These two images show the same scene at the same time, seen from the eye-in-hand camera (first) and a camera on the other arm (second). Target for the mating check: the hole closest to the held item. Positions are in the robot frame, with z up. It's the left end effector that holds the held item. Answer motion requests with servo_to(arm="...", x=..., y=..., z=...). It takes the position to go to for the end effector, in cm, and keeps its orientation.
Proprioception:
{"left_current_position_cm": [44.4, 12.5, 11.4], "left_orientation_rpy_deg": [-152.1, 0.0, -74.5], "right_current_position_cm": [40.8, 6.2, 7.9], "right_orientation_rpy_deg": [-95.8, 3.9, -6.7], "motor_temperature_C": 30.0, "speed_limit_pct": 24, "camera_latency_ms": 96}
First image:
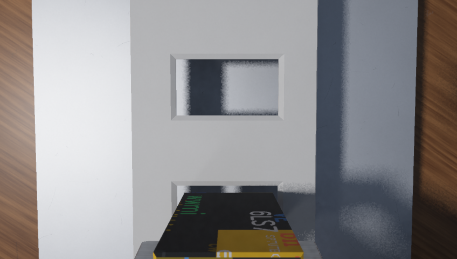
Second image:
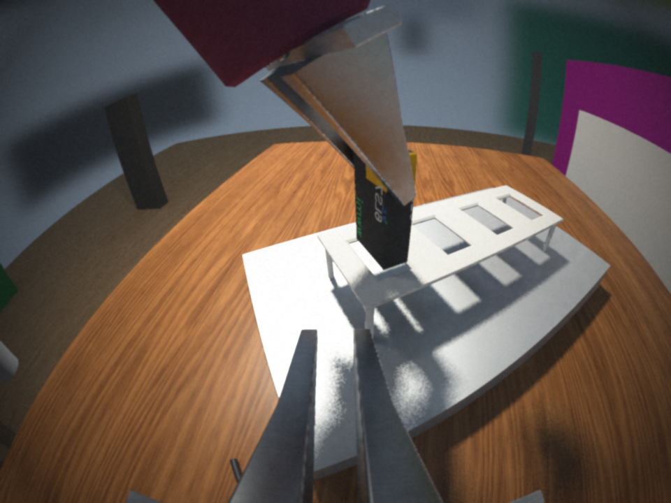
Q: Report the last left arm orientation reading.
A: [-152.1, 0.0, -74.5]
